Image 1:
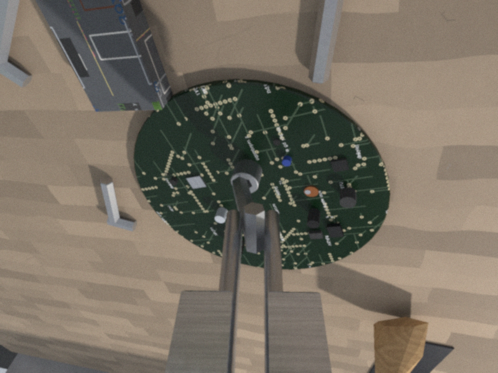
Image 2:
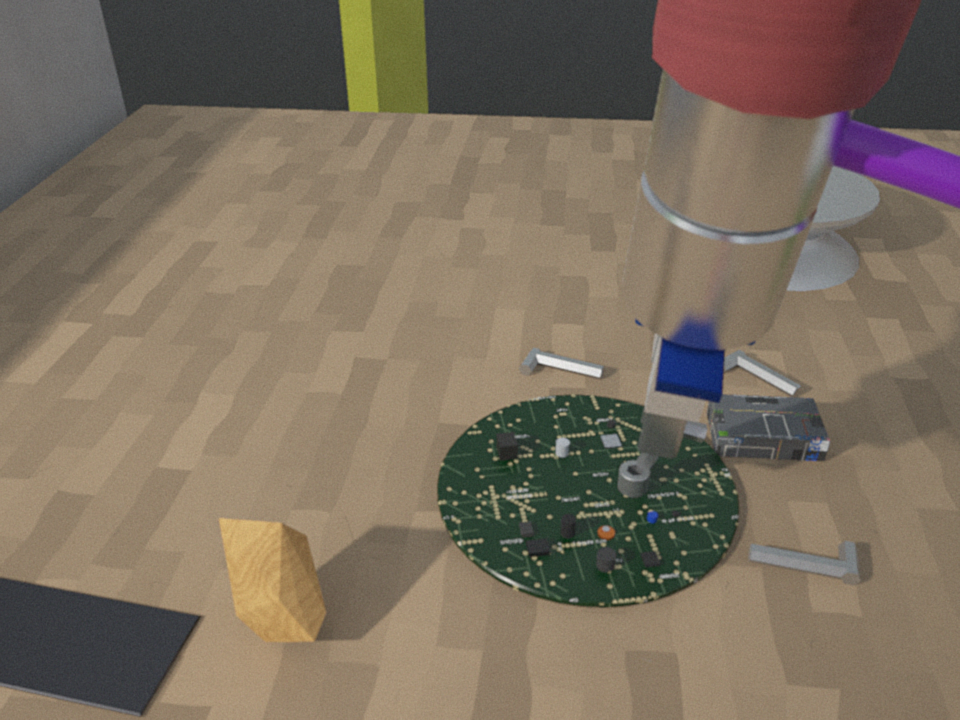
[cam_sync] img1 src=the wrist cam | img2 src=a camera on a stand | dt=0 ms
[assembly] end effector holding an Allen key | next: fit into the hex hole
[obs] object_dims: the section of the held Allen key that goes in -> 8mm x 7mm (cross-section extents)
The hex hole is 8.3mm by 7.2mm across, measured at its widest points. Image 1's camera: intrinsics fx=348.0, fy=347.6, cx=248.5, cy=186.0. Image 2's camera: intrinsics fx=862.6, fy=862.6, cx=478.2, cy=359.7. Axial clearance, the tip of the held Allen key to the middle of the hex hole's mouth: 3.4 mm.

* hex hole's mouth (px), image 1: (244, 183)
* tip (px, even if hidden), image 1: (239, 182)
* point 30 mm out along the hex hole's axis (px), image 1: (228, 231)
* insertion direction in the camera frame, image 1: [0.22, -0.70, 0.68]
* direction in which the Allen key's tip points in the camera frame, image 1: [-0.17, -0.53, 0.83]
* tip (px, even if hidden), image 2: (644, 463)
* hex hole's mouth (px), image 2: (634, 470)
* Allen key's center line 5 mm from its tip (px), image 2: (647, 459)
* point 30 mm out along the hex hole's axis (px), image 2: (641, 419)
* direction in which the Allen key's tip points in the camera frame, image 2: [-0.11, 0.51, 0.85]
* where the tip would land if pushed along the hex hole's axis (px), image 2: (643, 469)
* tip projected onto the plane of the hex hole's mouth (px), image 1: (240, 178)

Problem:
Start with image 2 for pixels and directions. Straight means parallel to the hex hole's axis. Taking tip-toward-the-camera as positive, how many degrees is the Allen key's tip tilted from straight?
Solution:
-22 degrees

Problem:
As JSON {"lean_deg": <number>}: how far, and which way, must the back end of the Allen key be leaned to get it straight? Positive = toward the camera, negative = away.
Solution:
{"lean_deg": -22}

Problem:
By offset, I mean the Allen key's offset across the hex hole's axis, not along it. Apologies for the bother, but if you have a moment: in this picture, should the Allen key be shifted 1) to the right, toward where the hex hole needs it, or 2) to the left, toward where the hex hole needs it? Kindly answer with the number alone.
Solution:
2

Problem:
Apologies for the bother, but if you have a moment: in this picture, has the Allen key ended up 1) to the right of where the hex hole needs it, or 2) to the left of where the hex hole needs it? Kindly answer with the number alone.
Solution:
1

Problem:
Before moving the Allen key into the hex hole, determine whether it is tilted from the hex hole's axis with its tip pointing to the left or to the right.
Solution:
left

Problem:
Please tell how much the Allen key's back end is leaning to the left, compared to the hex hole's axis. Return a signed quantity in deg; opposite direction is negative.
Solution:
-12

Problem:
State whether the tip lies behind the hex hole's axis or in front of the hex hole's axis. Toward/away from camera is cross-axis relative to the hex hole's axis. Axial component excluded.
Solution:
behind

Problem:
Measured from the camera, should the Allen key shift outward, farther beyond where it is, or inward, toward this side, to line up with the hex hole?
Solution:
Inward

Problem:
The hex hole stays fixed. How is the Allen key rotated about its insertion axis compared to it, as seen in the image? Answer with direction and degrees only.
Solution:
clockwise 21 degrees

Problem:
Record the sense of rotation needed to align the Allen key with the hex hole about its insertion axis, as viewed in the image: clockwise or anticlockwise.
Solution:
anticlockwise

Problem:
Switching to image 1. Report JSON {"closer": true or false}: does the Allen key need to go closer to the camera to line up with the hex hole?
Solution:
{"closer": false}

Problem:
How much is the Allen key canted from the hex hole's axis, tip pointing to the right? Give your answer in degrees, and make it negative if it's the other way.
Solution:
-18

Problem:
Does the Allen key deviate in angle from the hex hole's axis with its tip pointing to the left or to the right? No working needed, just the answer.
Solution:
left
